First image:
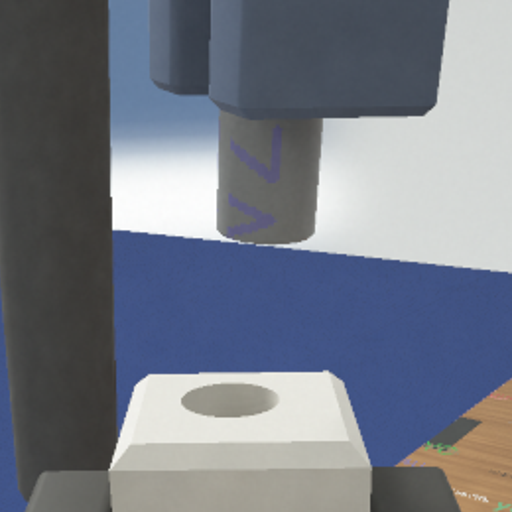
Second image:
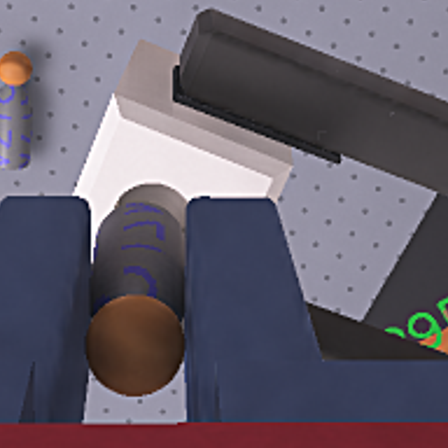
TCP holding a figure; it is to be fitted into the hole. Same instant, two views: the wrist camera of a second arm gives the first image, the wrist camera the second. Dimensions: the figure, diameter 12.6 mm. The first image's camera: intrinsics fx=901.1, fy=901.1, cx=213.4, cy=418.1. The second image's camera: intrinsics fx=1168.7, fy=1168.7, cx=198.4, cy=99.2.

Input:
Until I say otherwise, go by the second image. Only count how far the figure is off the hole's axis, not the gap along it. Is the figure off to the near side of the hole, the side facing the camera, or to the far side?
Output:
near

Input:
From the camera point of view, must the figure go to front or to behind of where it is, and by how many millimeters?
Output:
To behind, 5.1 mm

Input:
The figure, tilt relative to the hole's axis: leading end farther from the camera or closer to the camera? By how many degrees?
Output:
farther, 2.4°

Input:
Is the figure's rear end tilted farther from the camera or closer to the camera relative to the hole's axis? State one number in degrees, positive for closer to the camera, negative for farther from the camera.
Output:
2.4

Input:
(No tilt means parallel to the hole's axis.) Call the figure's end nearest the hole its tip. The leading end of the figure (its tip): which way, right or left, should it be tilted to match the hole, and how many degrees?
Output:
Right, 4.1°

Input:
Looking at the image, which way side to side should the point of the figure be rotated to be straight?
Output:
Right
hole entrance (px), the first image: (230, 399)
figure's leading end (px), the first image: (265, 233)
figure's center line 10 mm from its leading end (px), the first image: (269, 152)
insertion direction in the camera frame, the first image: [0.02, 0.93, 0.37]
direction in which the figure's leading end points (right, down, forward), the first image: [-0.03, 0.90, 0.43]
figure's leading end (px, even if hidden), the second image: (140, 243)
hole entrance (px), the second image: (152, 222)
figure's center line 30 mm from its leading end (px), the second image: (135, 334)
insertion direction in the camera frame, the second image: [0.05, -0.25, 0.97]
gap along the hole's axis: 21.9 mm
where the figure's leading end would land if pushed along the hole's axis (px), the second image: (153, 191)
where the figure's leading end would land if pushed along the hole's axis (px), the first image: (265, 394)
